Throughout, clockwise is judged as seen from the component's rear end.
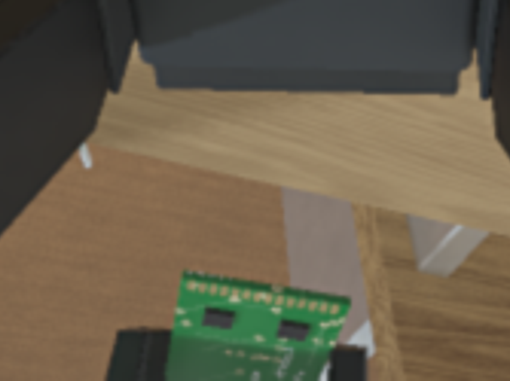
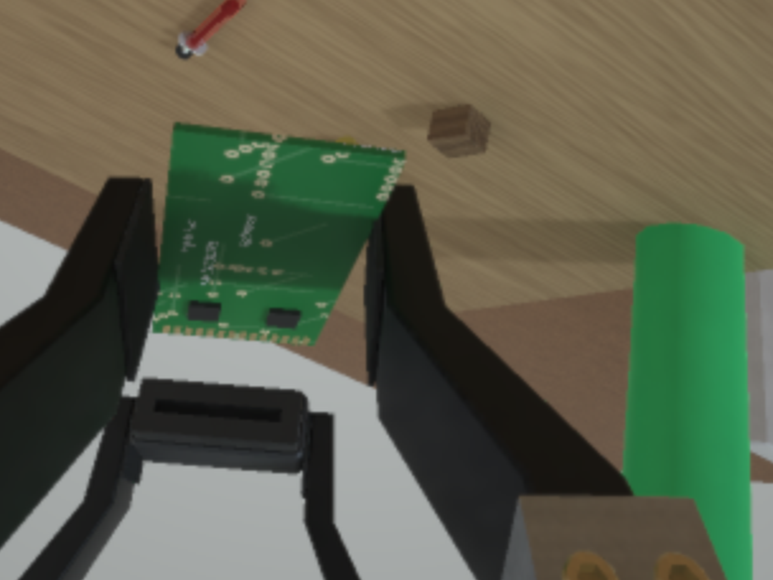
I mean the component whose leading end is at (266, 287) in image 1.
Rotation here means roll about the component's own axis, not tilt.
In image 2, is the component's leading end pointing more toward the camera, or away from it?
away
